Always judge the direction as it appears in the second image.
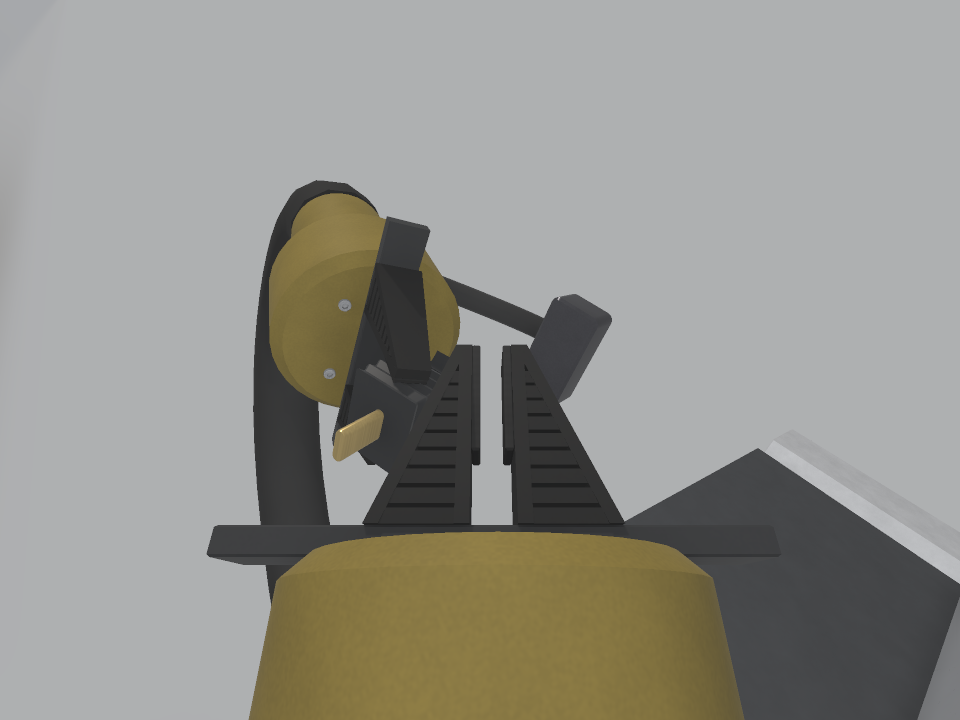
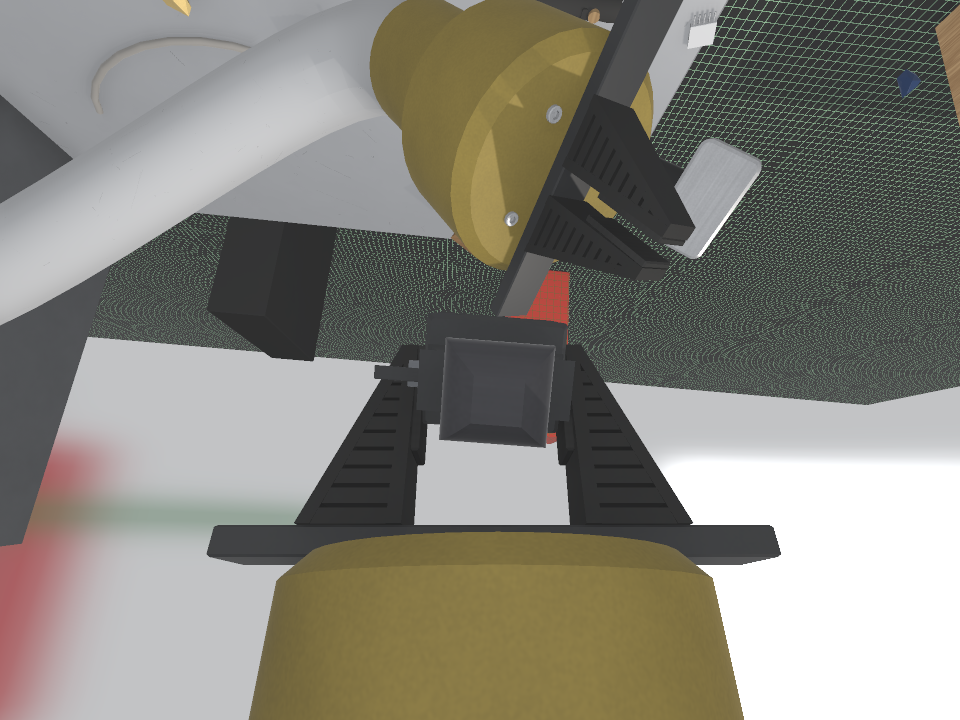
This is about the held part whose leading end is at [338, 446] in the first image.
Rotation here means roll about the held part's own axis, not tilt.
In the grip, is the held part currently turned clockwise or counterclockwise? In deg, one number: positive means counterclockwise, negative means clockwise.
-4
